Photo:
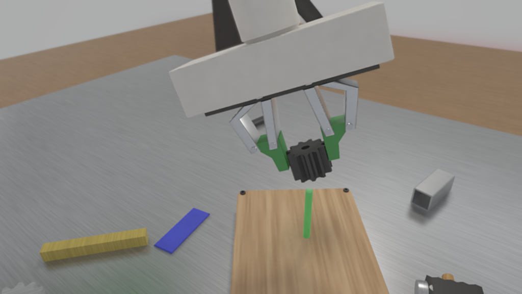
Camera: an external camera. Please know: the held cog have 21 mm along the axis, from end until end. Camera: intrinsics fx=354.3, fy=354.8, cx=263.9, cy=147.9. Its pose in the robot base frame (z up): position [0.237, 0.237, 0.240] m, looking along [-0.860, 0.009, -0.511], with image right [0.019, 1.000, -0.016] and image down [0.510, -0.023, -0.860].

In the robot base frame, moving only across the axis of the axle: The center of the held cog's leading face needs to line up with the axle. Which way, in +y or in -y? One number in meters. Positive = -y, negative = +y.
0.0019

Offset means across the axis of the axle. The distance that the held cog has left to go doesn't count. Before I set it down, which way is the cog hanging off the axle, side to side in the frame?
Right

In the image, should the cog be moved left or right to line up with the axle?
Left

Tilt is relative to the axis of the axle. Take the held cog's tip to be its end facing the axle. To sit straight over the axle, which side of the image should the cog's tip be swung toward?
Left

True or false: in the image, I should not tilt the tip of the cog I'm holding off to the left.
False
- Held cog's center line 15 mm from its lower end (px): (307, 154)
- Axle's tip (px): (309, 190)
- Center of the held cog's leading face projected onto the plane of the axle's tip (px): (311, 190)
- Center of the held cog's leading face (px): (312, 172)
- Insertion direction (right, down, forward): [0.02, 0.86, 0.51]
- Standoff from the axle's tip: 0.0180 m

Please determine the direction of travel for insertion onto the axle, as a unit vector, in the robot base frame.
[0.00, 0.00, -1.00]

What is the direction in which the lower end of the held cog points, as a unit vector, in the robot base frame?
[0.18, 0.29, -0.94]
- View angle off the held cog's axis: 64.7°
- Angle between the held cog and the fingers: 0.0°

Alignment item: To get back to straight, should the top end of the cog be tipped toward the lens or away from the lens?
The top end should be tipped 7.7° toward the lens.
